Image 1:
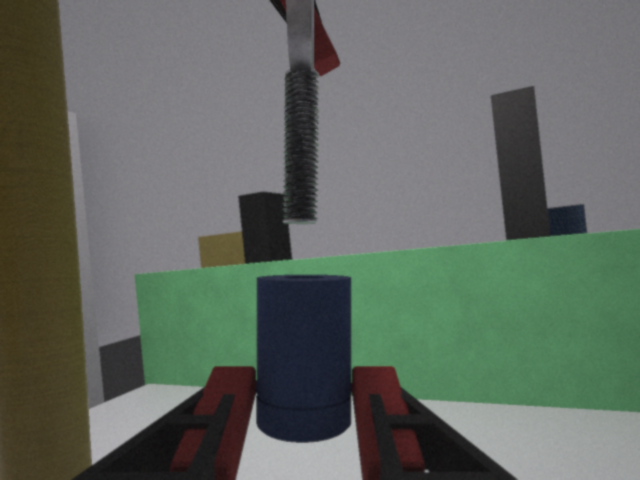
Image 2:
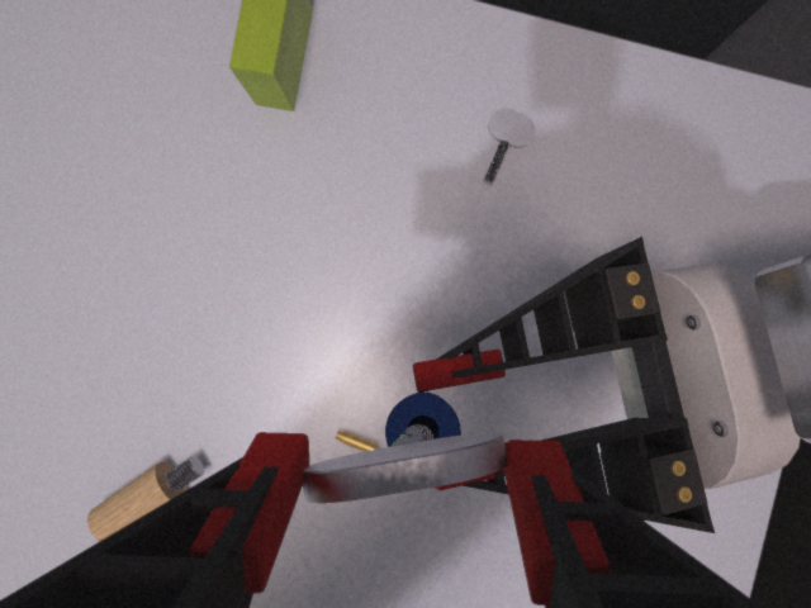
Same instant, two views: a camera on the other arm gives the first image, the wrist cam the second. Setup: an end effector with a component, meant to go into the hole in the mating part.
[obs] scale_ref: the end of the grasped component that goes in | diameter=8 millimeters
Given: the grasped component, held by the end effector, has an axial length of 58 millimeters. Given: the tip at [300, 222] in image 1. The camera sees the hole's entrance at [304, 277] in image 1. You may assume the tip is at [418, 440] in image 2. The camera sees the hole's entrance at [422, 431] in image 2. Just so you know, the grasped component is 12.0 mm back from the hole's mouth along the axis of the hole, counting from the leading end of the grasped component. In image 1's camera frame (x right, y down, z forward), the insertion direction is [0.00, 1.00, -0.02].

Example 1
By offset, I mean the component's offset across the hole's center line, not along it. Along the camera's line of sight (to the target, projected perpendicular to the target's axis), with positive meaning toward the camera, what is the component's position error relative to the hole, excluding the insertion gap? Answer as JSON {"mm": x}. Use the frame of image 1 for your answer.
{"mm": -1.3}
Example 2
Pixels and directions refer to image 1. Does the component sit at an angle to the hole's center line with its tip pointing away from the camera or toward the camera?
Toward
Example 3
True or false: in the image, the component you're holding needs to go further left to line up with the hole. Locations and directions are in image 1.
False
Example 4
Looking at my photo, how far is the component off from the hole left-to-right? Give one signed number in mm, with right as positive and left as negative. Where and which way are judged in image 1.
-0.9 mm
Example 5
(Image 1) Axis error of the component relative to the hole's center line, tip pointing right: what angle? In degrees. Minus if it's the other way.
-1
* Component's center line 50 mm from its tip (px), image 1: [302, 4]
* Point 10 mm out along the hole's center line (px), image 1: [304, 231]
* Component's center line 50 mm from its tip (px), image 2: [402, 469]
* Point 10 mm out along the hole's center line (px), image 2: [422, 434]
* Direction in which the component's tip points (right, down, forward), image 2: [0.08, 0.14, 0.99]
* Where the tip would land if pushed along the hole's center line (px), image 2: [419, 435]
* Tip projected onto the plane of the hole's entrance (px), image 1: [300, 276]
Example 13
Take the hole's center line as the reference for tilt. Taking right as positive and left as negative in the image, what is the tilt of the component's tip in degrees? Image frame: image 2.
2°
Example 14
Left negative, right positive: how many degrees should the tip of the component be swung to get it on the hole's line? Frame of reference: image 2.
-2°
